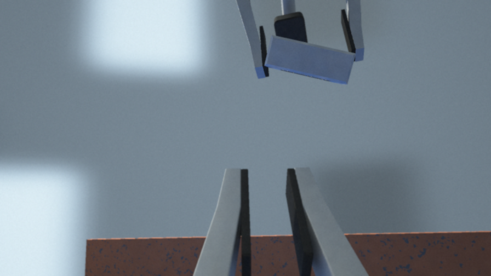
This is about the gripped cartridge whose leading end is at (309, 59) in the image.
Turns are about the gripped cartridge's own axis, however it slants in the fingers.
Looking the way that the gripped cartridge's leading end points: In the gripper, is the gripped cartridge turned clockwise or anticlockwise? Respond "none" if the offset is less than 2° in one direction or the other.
anticlockwise
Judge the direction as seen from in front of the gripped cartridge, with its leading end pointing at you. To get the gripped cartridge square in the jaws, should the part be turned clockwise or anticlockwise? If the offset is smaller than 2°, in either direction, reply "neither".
anticlockwise
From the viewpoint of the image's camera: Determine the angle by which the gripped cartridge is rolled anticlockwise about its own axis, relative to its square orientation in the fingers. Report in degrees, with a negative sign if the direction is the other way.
-22.8
